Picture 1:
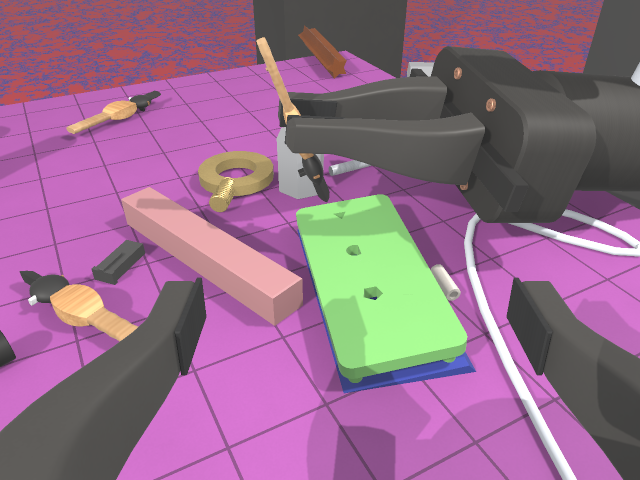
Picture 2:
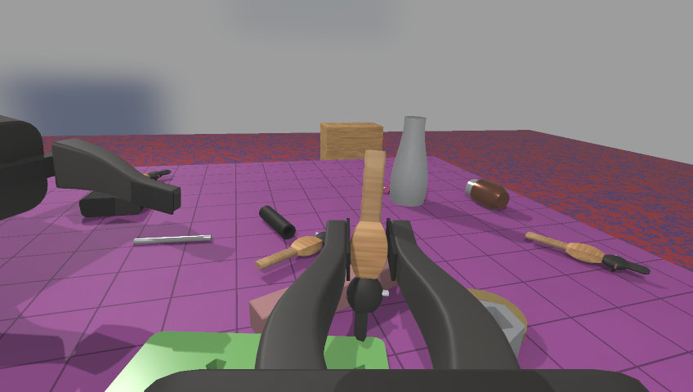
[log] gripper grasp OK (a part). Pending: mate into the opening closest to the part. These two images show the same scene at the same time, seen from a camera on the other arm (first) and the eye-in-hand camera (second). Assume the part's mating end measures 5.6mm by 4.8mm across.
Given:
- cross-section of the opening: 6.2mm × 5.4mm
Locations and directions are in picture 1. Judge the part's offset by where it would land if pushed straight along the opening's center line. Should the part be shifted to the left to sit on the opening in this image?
No

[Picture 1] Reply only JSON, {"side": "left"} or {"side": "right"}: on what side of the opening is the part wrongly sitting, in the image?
{"side": "left"}

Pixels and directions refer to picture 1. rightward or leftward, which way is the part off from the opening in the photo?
leftward

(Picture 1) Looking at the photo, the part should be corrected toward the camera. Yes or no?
No

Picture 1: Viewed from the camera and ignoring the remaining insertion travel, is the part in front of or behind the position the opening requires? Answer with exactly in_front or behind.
in_front

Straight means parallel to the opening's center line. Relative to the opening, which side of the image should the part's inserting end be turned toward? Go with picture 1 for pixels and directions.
Left

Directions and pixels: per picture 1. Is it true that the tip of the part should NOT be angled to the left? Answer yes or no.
no

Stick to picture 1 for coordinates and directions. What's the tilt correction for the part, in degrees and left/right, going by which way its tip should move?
14° left
